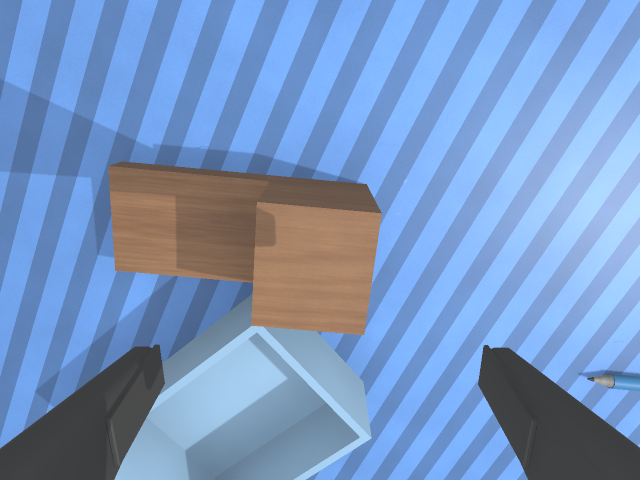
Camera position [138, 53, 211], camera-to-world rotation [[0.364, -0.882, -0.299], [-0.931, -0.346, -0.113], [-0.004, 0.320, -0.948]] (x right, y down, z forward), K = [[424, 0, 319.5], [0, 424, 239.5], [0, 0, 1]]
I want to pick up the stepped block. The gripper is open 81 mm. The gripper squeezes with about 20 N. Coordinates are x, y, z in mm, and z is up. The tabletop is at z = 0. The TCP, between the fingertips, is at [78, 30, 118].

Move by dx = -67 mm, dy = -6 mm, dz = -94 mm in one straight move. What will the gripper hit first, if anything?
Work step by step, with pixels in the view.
Path of the gripper's tip: [321, 364] to [285, 363]
Height above the table: 118 mm to 25 mm
After 93 mm, a finger hits the tray at [199, 364].
Answer: The tray

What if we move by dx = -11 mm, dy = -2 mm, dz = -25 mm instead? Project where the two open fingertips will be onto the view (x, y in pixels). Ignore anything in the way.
[186, 347] and [441, 347]

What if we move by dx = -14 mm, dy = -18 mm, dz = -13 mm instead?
[225, 393] and [497, 394]

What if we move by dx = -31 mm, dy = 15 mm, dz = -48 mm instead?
[147, 341] and [360, 341]
